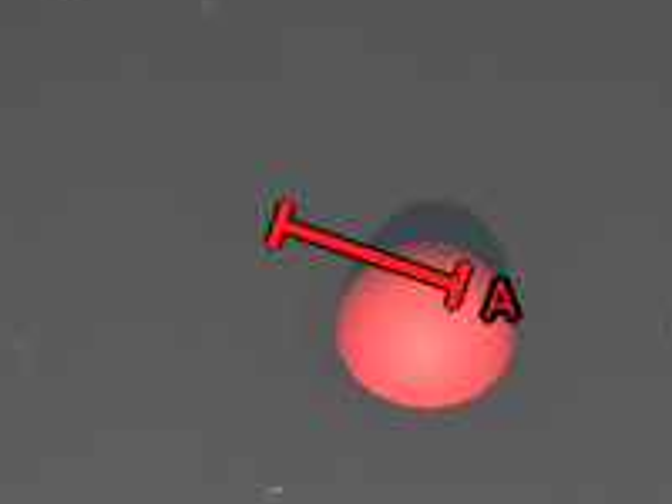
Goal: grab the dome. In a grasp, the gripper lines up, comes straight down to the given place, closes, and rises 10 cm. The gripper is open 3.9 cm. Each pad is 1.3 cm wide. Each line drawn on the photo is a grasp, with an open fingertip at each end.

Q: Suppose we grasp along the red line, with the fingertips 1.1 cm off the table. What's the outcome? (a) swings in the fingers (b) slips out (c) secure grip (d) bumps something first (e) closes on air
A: d
